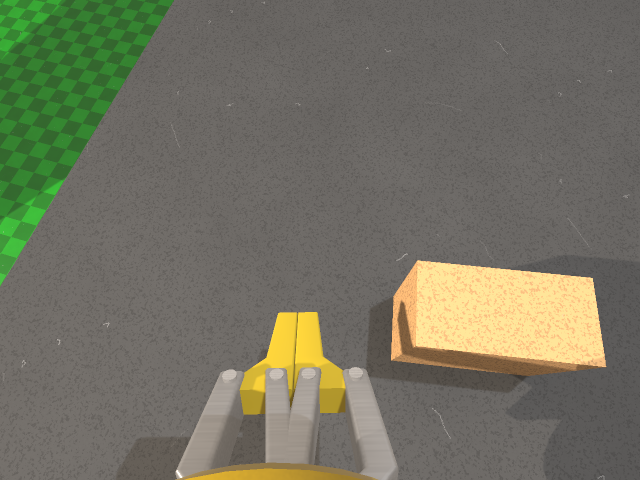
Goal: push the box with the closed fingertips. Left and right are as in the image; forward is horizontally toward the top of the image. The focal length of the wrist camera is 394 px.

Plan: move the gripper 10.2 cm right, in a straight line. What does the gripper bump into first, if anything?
The box

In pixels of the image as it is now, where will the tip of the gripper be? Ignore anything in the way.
(549, 324)

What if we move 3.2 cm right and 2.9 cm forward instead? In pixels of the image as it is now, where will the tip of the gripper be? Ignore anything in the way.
(374, 255)

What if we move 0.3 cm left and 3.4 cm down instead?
(295, 336)

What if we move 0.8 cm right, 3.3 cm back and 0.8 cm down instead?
(317, 411)

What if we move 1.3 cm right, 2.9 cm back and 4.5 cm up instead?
(333, 401)
